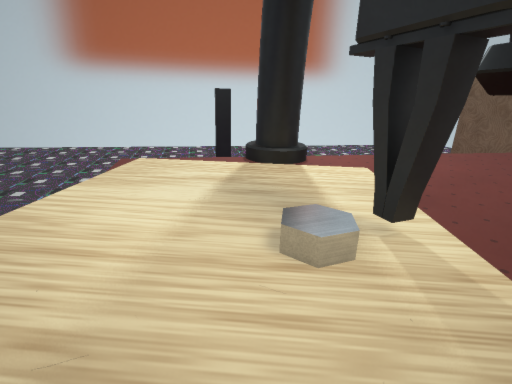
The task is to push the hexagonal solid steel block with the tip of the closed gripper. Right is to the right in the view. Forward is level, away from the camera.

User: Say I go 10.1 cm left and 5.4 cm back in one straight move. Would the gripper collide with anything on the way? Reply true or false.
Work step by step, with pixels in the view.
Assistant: Path of the gripper's tip: (392, 216) to (230, 256)
Height above the table: 1.1 cm to 1.1 cm
After 2.5 cm, a finger hits the hexagonal solid steel block at (351, 213).
Answer: true
